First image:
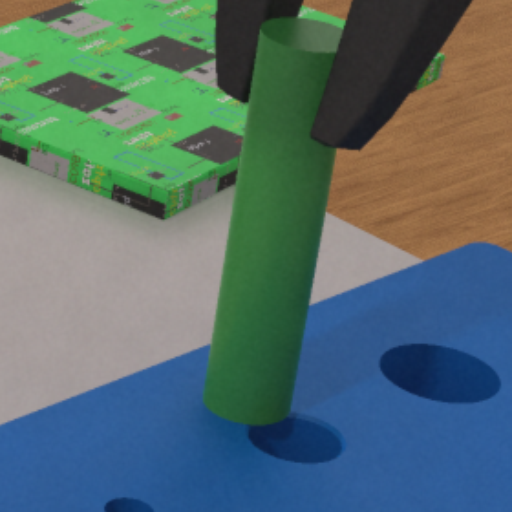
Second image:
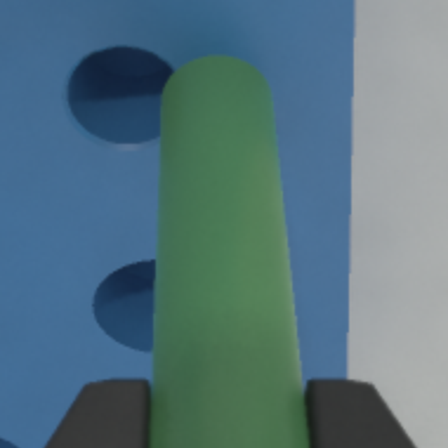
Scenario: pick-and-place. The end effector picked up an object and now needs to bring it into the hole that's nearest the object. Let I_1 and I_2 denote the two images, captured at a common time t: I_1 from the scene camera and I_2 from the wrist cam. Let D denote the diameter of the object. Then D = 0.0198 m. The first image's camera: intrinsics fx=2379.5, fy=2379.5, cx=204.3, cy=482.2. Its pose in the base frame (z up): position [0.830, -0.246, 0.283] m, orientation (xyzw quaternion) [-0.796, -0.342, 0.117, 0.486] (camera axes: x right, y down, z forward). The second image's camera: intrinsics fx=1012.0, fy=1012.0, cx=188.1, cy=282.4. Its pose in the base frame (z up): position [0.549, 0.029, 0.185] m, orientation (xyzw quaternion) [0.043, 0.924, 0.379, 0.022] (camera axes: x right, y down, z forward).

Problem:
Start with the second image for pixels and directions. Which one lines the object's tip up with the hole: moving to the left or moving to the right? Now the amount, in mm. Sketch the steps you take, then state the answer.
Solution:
Tip at (216, 103), hole at (124, 100)
Gap along the axis ≈ 0.2 mm
Pushed straight in, it lands at (216, 103)
Its miss has a component of 92.0 px to the right
Scale that way ≈ 5.64 px/mm
Offset = 92.0 / 5.64 = 16.3 mm
=> 16.3 mm left
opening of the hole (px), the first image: (295, 437)
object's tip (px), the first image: (246, 403)
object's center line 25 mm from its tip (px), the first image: (263, 302)
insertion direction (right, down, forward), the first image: [-0.15, 0.85, 0.50]
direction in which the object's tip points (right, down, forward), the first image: [-0.14, 0.86, 0.50]
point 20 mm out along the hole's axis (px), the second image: (118, 170)
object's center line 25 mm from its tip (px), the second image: (219, 193)
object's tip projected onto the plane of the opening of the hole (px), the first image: (246, 403)
